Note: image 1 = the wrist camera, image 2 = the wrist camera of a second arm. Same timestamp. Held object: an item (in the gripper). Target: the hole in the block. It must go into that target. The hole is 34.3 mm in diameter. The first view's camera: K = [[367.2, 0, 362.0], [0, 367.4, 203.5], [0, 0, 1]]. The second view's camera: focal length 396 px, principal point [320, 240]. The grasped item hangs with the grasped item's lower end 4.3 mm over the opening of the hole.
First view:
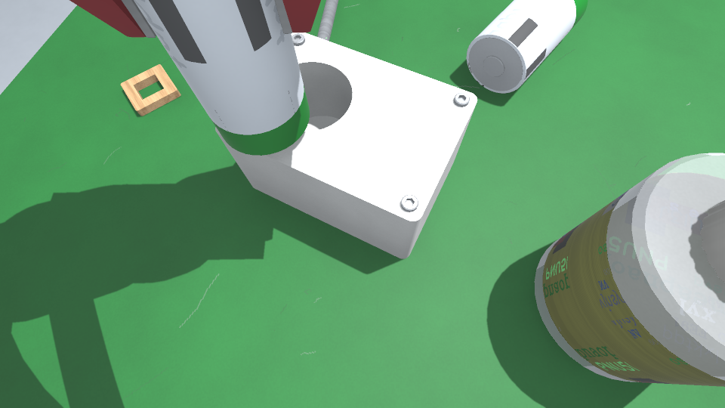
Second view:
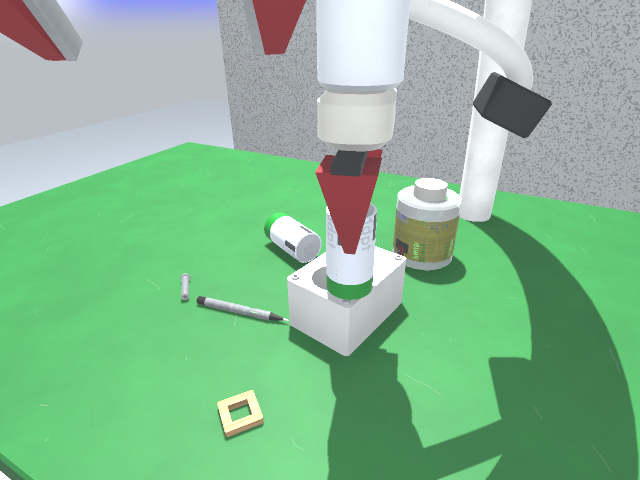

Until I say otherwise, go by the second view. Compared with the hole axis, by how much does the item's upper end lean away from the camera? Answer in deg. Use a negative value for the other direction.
0
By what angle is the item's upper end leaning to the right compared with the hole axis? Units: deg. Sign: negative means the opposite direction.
0
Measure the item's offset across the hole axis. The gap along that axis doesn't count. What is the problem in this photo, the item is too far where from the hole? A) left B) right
B
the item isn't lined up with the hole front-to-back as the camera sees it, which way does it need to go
back, away from the camera
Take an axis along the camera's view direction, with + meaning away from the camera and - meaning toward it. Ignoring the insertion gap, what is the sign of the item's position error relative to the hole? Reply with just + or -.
-
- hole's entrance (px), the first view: [308, 95]
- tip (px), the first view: [264, 117]
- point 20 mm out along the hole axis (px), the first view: [299, 55]
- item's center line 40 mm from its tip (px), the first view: [224, 23]
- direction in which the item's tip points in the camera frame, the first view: [0.03, 0.41, 0.91]
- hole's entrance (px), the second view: [334, 277]
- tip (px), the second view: [349, 286]
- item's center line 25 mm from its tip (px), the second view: [350, 256]
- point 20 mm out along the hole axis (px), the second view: [334, 255]
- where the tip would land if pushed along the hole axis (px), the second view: [349, 290]
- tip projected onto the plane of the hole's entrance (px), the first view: [267, 124]
